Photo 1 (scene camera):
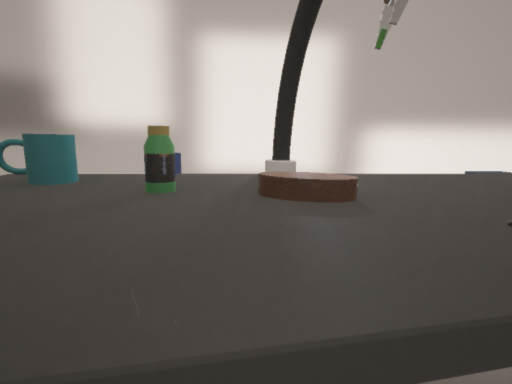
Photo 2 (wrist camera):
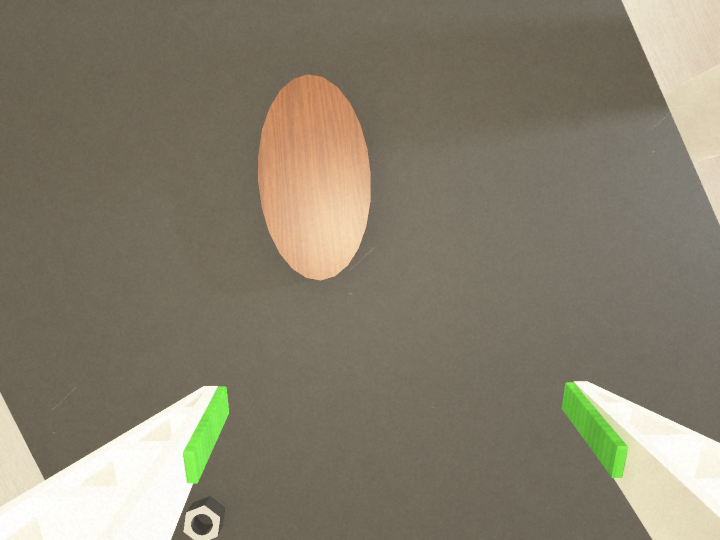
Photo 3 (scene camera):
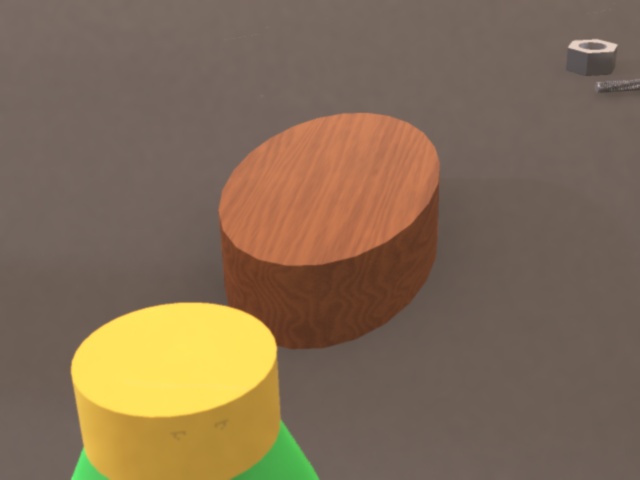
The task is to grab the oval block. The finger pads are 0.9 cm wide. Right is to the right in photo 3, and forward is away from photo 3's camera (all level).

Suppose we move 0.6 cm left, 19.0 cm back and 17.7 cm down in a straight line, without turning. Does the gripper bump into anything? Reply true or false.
false
